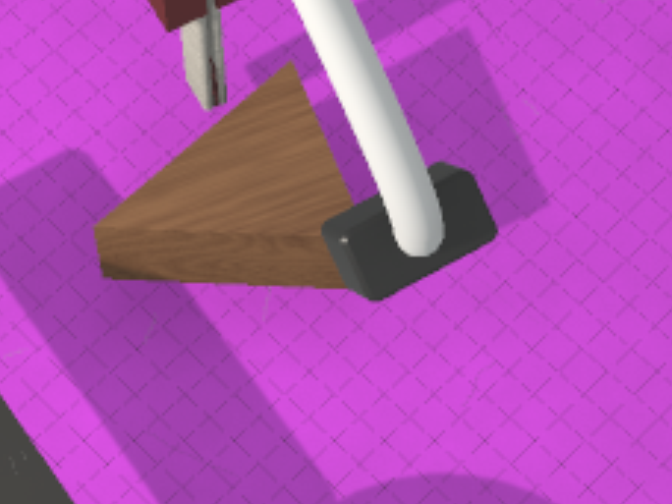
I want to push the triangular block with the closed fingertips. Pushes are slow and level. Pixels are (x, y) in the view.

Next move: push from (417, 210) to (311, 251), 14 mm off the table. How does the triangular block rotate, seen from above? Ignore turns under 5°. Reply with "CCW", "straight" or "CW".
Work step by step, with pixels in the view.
In the view, it goes mostly left.
The center of mass is at (253, 200). Projected to the push's height, it's at (253, 206).
The push's line passes below the center of mass.
Pushing left, below the center of mass, turns it clockwise.
Answer: CW
